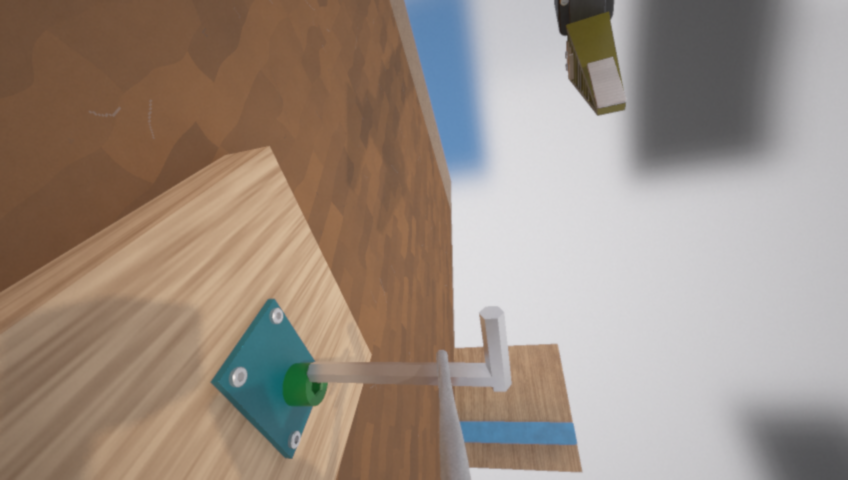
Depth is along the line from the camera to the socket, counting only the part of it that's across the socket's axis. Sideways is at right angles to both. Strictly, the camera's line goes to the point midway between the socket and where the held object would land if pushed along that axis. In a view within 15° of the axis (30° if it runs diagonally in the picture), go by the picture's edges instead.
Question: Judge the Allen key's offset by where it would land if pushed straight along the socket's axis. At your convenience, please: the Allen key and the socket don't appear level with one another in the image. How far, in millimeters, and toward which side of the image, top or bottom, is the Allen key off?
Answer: Toward the top, 5.1 mm
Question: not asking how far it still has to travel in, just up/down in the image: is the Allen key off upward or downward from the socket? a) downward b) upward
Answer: b
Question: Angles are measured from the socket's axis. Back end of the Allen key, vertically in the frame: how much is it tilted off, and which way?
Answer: 2°, down
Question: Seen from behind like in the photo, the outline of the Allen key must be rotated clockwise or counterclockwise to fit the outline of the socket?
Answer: counterclockwise
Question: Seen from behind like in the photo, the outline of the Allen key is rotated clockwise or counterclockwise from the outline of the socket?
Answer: clockwise
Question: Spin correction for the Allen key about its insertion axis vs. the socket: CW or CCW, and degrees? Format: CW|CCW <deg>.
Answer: CCW 13
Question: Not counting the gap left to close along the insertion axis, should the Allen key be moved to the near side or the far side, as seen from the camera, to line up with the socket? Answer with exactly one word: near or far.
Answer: far
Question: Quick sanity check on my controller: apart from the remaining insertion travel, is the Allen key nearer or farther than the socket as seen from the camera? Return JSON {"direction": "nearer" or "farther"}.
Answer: {"direction": "nearer"}
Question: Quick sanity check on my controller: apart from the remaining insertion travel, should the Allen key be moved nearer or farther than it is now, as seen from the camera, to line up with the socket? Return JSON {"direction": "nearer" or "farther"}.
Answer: {"direction": "farther"}
